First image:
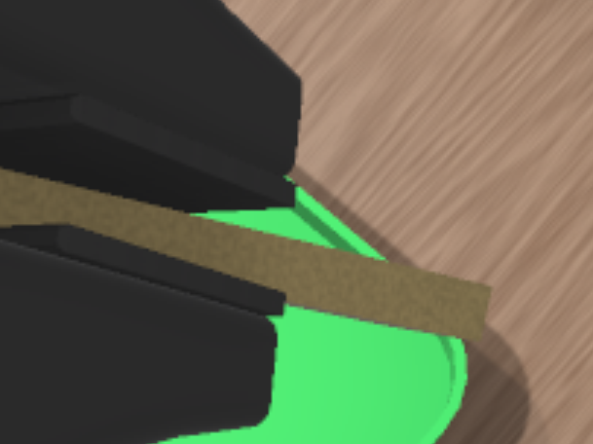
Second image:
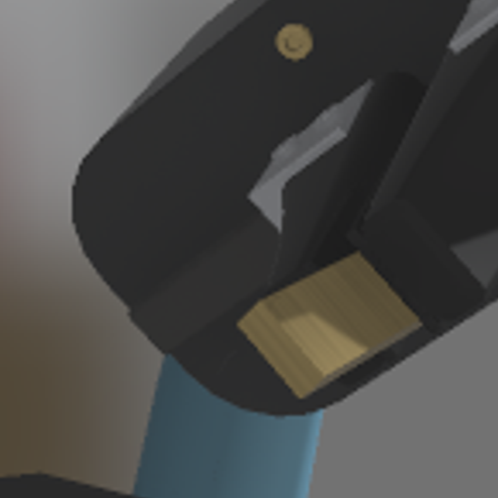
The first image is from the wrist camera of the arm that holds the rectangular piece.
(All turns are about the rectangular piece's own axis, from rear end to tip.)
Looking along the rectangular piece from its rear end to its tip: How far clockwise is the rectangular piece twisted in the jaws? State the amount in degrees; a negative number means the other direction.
8.9

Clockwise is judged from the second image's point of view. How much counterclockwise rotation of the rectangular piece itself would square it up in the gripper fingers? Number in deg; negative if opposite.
-8.9

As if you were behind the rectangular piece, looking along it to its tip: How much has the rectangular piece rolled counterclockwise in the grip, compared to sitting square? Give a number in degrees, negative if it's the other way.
-8.9

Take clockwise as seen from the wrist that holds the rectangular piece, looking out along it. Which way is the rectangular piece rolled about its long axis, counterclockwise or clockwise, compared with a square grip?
Clockwise
